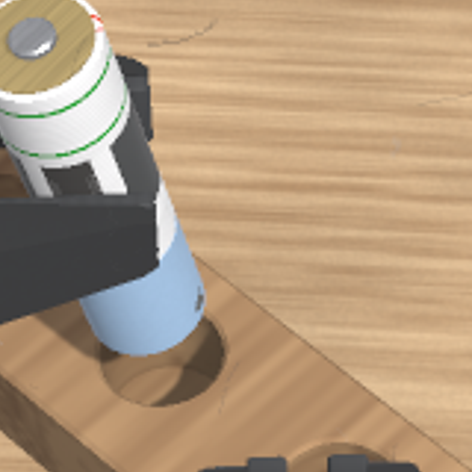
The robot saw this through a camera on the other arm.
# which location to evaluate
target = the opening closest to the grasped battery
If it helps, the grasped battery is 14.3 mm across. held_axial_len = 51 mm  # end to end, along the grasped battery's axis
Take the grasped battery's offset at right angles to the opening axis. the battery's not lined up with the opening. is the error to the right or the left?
to the left

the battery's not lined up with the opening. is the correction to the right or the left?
to the right

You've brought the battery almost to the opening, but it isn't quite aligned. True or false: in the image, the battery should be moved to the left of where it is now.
False

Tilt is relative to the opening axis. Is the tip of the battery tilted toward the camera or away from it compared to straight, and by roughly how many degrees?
Away from the camera, 2.1°

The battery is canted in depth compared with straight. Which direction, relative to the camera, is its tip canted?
Away from the camera

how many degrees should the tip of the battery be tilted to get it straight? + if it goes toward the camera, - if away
+2.1°

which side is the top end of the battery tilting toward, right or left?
left

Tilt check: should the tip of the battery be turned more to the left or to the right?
left
